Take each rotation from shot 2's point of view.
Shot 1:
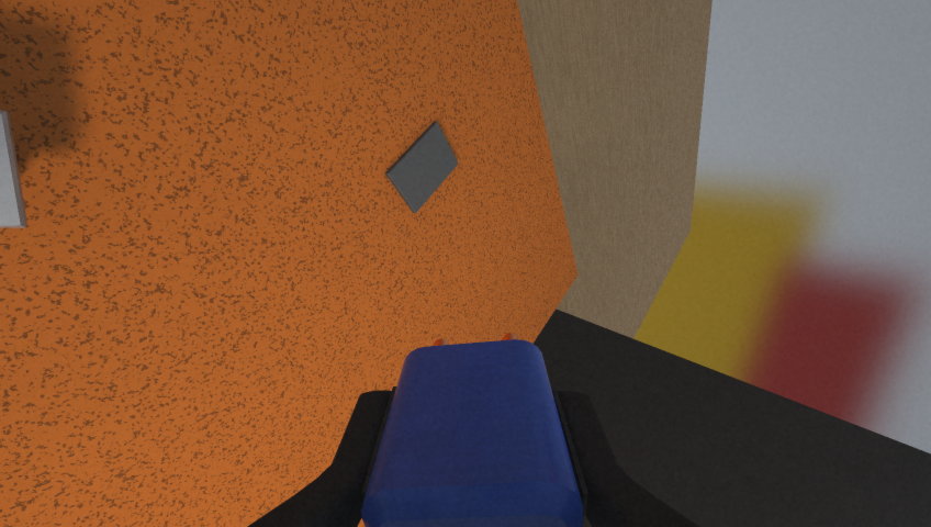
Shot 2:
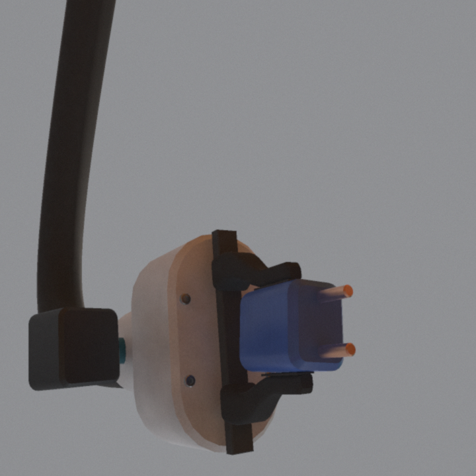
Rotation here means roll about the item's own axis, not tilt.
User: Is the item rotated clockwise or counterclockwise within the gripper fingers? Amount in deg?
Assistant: Clockwise, 5.9°

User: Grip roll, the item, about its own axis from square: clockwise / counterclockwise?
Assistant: Clockwise
